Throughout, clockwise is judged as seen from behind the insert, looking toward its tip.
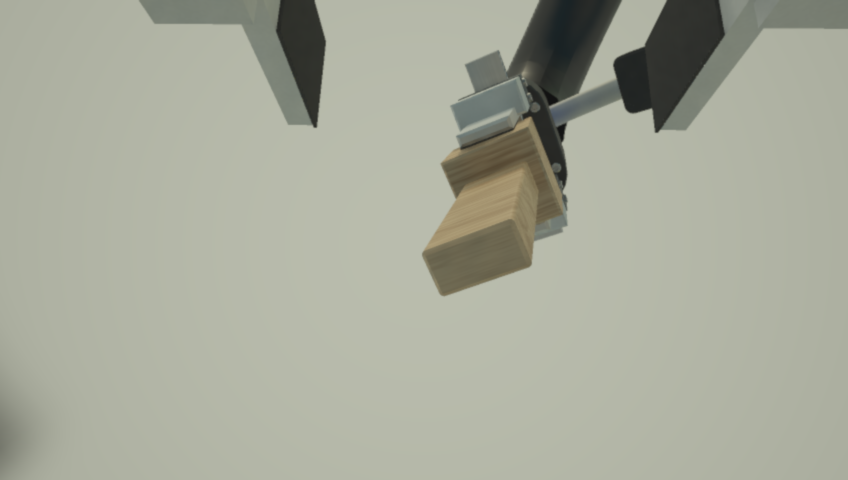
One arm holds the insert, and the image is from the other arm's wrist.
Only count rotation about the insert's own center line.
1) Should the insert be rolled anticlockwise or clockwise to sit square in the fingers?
Anticlockwise
